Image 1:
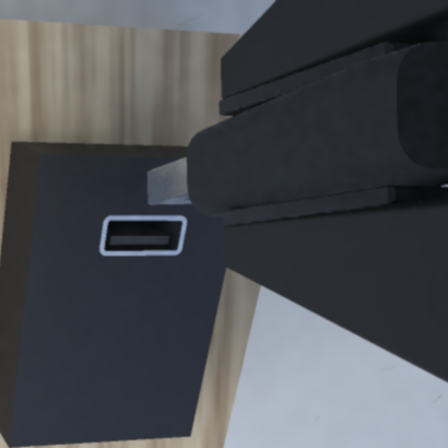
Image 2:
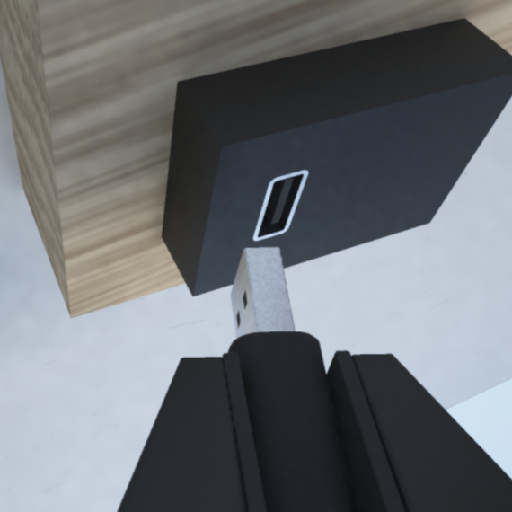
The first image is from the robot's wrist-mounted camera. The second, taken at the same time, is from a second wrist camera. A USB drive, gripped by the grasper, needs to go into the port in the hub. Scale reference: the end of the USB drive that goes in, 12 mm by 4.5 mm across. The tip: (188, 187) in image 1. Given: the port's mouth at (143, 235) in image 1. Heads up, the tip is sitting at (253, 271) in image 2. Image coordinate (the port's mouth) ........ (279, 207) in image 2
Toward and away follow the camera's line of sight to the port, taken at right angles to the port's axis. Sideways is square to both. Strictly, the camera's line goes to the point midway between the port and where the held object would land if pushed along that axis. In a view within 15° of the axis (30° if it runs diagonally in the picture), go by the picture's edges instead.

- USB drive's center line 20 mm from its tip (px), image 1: (283, 160)
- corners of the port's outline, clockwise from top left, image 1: (108, 220), (183, 220), (177, 250), (103, 251)
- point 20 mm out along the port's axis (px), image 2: (357, 319)
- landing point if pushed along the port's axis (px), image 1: (155, 175)
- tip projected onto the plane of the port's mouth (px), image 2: (223, 221)

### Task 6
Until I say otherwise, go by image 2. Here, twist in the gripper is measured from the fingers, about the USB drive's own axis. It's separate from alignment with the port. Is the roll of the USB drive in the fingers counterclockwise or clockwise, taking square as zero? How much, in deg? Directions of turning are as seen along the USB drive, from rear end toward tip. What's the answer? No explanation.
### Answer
0.0°
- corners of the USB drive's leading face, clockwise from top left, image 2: (243, 246), (280, 245), (261, 293), (229, 294)

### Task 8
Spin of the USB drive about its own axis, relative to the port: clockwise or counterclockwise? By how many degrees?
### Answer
1.8° counterclockwise

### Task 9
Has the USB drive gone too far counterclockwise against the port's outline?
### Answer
Yes
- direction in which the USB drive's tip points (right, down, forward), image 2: [-0.02, -0.83, 0.55]

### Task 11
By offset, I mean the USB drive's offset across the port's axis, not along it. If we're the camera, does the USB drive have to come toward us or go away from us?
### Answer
away from us
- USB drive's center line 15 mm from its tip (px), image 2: (270, 379)
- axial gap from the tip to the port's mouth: 9.1 mm

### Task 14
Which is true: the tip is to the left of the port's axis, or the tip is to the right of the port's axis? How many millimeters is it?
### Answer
7.7 mm left

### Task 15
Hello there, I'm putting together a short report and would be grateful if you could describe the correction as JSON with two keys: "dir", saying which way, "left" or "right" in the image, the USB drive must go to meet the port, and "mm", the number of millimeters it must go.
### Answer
{"dir": "right", "mm": 7.7}
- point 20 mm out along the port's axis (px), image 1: (220, 276)

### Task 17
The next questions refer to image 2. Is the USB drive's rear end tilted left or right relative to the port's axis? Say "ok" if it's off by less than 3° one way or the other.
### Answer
left

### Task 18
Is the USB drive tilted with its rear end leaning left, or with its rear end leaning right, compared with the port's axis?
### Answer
left
